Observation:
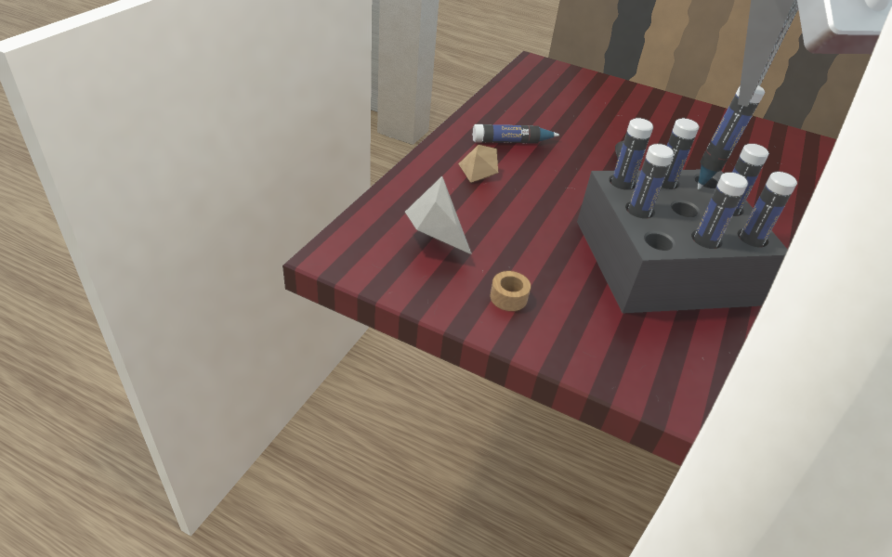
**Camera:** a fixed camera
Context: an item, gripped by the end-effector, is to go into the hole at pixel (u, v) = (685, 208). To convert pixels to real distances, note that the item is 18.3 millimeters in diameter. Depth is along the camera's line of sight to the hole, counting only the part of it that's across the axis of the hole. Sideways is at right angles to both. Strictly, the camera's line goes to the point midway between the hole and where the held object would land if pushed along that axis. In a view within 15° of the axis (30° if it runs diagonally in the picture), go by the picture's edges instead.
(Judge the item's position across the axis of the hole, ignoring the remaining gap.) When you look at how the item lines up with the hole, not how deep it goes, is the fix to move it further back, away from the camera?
No
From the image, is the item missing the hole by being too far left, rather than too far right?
No
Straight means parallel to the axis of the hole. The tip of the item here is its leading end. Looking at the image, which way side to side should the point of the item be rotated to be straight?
Right
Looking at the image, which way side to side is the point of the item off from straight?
Left
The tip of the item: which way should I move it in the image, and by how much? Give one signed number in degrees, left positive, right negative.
-4.9°
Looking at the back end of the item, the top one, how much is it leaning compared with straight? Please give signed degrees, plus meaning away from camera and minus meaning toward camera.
+4.0°
